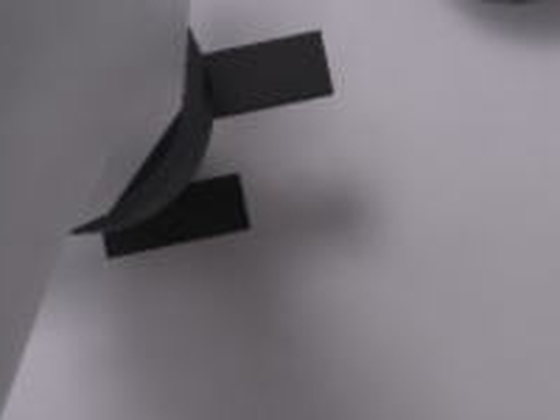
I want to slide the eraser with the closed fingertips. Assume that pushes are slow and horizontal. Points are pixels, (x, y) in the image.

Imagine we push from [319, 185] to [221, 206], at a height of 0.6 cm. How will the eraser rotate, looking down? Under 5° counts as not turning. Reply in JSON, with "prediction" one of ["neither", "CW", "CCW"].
{"prediction": "neither"}
